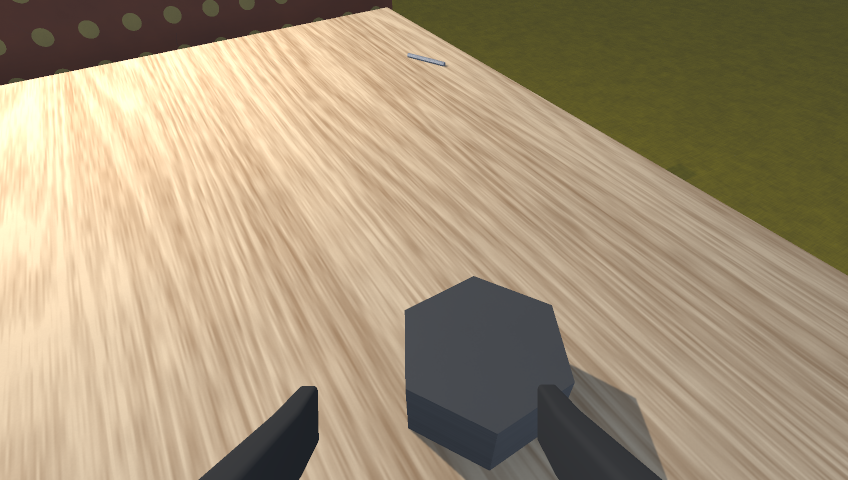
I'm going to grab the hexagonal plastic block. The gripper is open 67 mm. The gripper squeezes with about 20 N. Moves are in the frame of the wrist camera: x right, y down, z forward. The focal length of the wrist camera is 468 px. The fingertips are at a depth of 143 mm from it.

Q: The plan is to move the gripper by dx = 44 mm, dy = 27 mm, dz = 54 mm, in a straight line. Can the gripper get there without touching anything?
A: No

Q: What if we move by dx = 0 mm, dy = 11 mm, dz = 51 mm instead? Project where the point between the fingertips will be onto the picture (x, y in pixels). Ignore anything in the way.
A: (426, 394)

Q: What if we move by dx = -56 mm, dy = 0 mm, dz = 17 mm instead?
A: (262, 395)

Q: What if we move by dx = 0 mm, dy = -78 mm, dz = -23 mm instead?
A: (428, 142)
